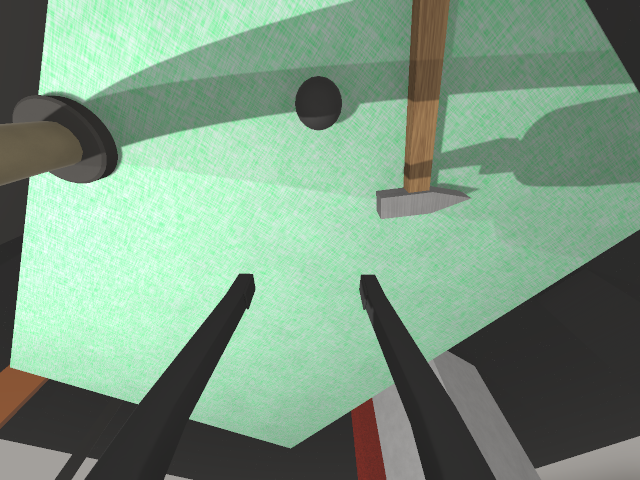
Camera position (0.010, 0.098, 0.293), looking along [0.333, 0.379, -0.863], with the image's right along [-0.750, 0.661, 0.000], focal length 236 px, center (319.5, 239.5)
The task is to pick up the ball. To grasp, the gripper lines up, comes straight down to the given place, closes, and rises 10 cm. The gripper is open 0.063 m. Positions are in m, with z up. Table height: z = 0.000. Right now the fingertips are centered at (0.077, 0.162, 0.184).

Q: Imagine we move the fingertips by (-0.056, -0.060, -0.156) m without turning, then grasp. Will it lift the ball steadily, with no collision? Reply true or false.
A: true

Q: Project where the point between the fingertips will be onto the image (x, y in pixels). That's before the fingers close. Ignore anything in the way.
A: (314, 114)

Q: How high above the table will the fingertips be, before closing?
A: 0.028 m
